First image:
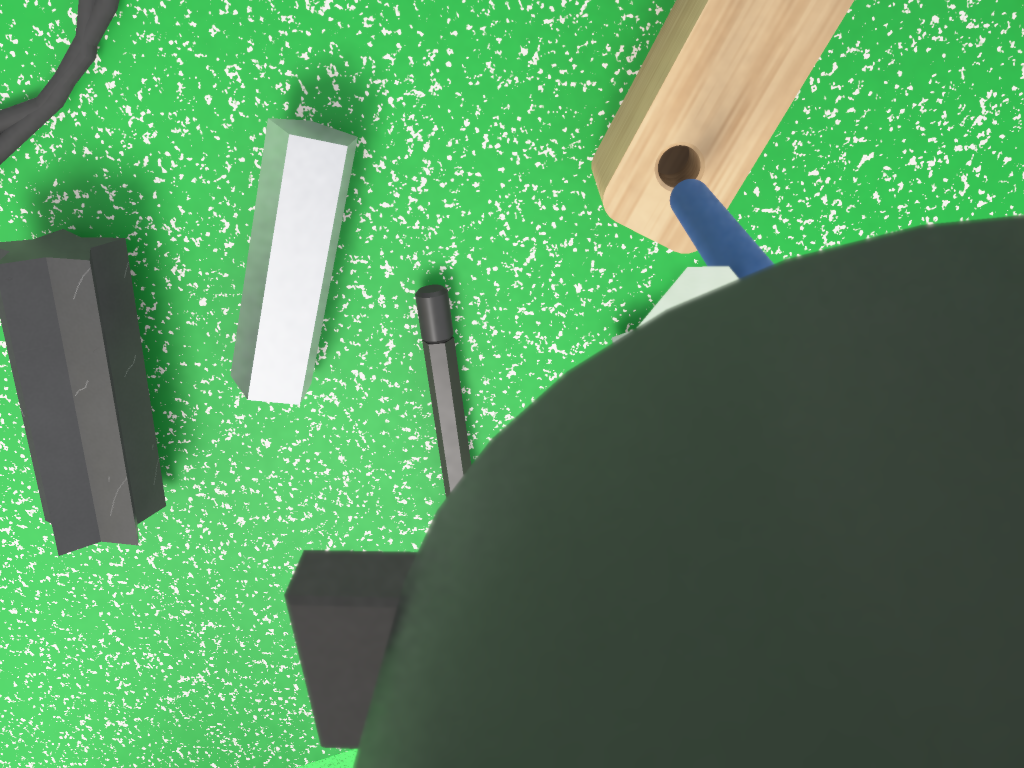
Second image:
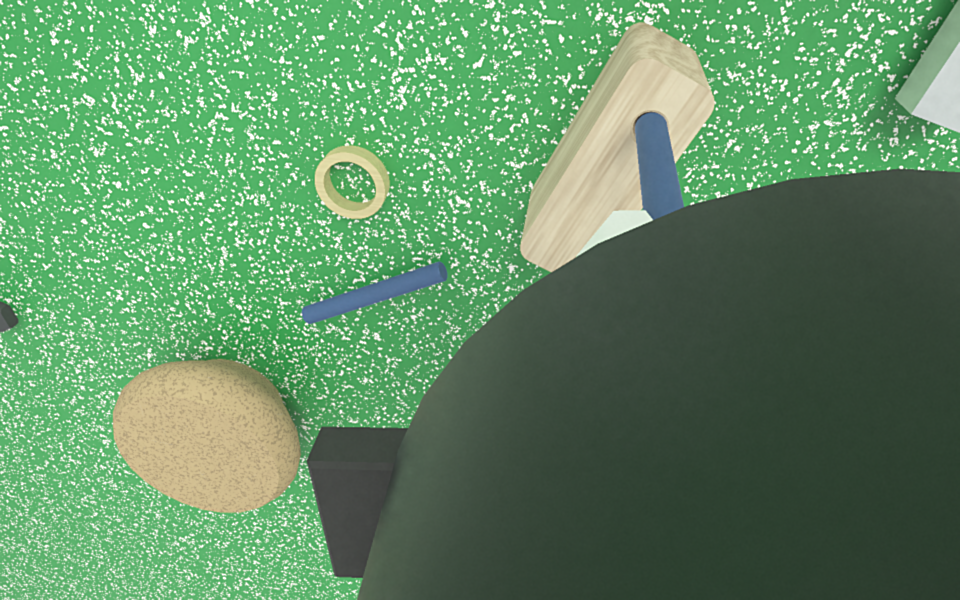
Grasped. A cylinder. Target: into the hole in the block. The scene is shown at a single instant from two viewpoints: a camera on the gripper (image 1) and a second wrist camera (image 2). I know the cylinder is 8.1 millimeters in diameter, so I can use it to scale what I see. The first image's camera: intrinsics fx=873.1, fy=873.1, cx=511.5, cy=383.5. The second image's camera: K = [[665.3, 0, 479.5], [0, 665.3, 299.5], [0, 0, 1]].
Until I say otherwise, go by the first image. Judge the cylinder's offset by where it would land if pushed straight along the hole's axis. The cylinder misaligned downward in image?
Yes
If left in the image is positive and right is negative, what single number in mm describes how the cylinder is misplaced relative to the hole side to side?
-1 mm
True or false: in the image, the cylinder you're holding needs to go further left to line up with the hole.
True
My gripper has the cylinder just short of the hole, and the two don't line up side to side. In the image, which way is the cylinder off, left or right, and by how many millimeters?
Right, 1 mm
